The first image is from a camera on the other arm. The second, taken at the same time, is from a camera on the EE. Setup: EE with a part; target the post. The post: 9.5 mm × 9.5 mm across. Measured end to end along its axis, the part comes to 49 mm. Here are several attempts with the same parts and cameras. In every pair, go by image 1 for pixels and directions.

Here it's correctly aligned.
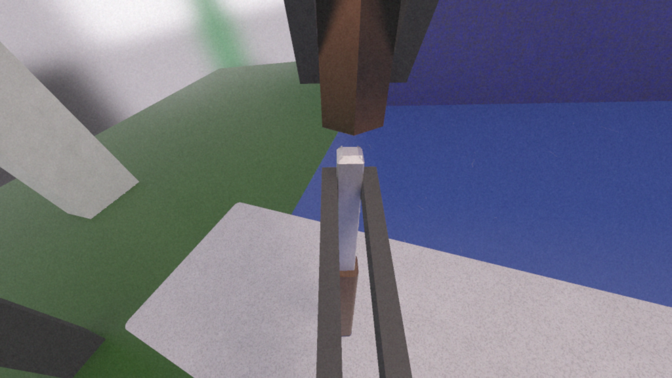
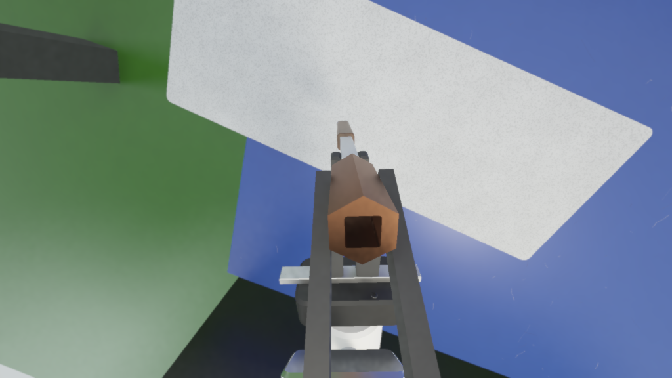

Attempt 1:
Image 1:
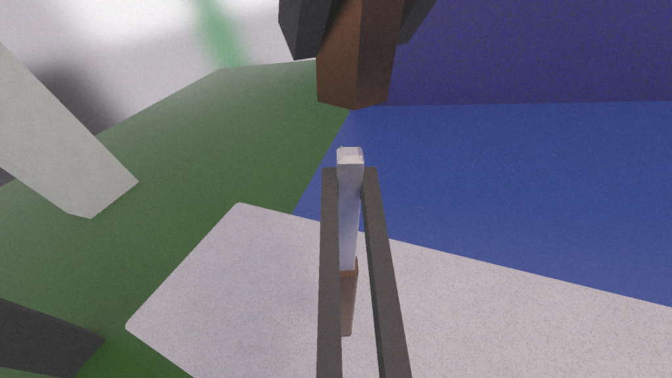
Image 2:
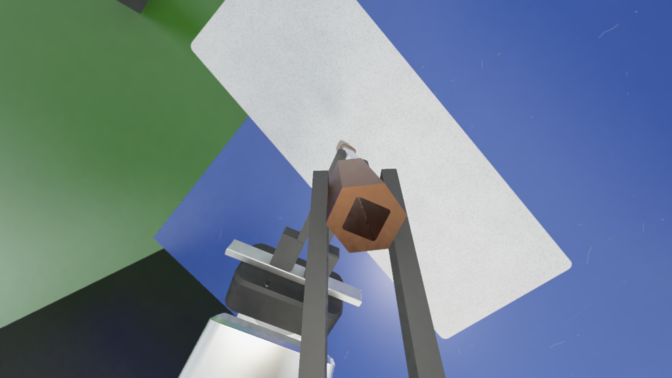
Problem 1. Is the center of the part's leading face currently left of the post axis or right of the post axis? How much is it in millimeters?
1 mm left

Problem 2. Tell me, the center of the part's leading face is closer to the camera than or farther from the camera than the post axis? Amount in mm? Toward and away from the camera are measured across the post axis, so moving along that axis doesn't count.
4 mm closer

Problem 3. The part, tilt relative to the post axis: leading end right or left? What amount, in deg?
1 degree left

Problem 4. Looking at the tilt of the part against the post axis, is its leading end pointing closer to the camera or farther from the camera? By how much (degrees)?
1 degree farther

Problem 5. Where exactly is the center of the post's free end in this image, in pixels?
(350, 151)

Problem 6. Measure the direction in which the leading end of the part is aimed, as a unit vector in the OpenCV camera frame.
[-0.02, 0.72, 0.69]

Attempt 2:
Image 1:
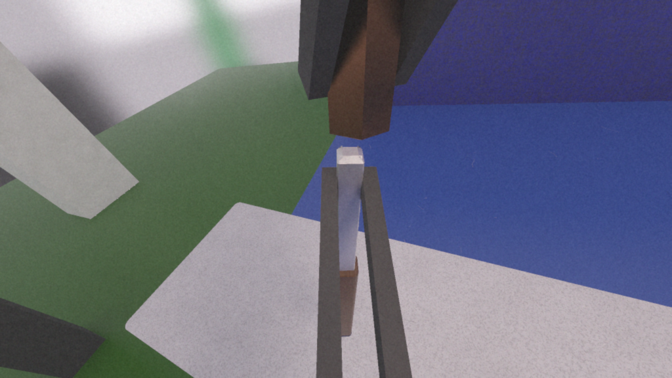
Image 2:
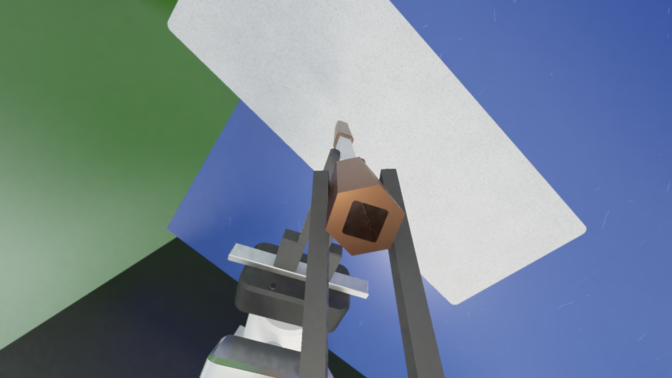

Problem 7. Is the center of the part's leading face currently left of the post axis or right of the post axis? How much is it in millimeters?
2 mm right

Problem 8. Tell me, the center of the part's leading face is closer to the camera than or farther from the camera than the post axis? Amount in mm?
0 mm

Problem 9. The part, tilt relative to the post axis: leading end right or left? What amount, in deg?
2 degrees right

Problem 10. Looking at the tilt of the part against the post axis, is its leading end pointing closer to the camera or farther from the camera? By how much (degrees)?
5 degrees closer

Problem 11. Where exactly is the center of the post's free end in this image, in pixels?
(350, 151)

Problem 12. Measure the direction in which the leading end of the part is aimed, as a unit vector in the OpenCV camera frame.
[0.03, 0.79, 0.61]

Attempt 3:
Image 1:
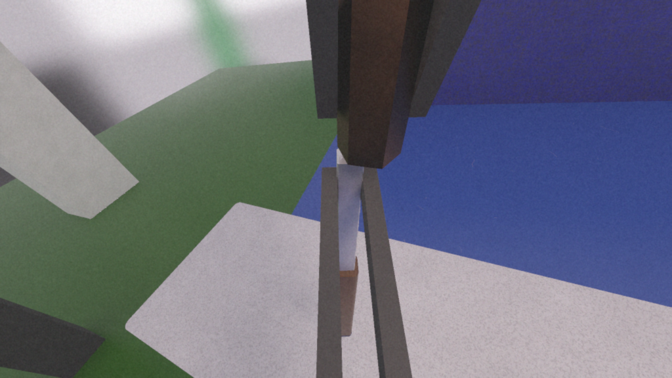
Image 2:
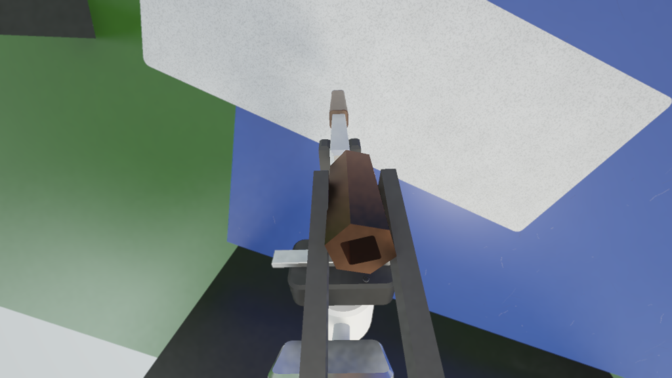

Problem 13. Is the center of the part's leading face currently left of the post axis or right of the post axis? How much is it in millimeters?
6 mm right

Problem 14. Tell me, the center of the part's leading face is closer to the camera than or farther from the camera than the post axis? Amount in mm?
3 mm closer

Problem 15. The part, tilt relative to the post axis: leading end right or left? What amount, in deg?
0 degrees

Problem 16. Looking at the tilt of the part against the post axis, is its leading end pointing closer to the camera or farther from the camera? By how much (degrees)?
2 degrees farther

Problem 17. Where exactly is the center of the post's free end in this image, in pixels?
(350, 151)

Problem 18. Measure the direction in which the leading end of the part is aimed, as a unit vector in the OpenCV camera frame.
[0.02, 0.71, 0.71]

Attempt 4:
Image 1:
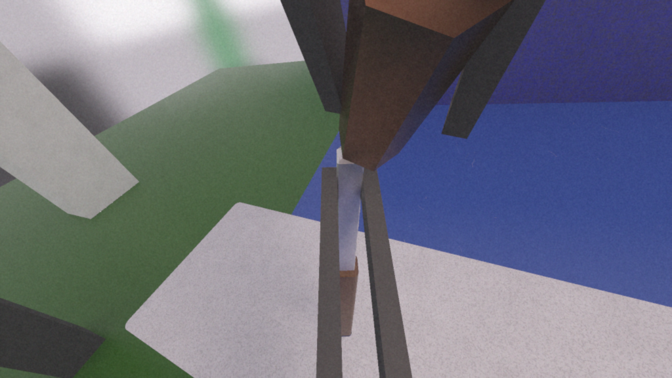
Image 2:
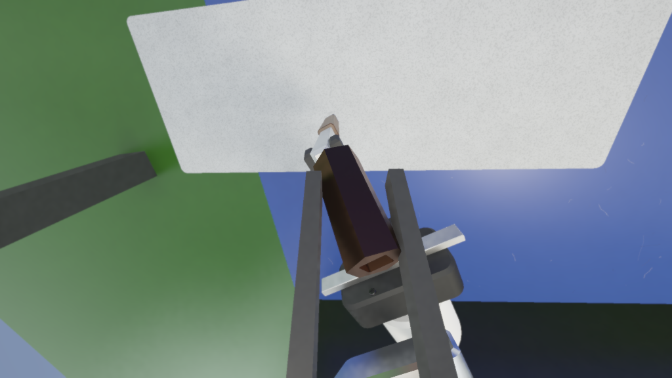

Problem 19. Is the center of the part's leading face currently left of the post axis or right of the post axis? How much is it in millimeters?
6 mm right

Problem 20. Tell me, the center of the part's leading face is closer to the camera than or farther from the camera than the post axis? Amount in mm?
2 mm closer

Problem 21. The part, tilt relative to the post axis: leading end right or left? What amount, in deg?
5 degrees left

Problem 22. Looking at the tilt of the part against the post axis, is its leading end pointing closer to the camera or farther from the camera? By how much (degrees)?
34 degrees farther

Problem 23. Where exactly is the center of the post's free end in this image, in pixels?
(350, 151)

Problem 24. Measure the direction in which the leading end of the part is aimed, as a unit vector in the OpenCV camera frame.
[-0.03, 0.23, 0.97]

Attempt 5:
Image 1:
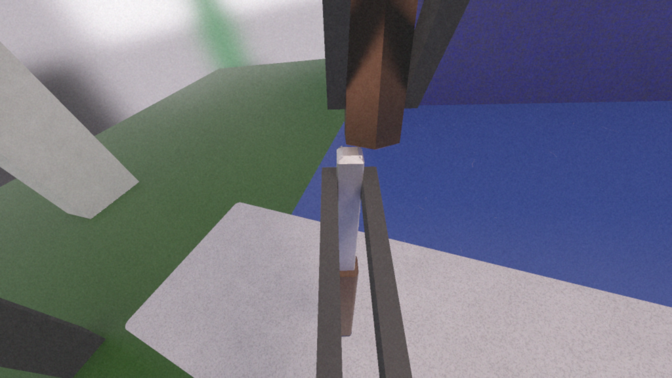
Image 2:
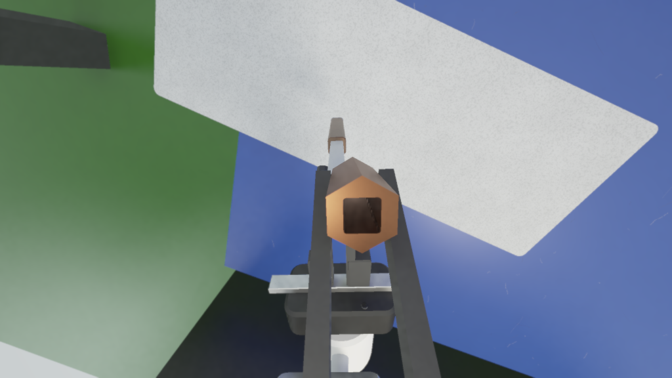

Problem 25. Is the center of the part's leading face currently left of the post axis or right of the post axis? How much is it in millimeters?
7 mm right

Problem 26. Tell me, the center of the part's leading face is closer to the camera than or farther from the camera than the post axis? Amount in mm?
5 mm farther

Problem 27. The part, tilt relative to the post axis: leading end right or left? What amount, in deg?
2 degrees right

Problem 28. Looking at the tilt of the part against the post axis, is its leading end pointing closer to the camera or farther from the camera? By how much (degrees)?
11 degrees closer

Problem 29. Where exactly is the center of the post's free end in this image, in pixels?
(350, 151)

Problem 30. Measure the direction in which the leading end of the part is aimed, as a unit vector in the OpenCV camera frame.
[0.02, 0.85, 0.52]
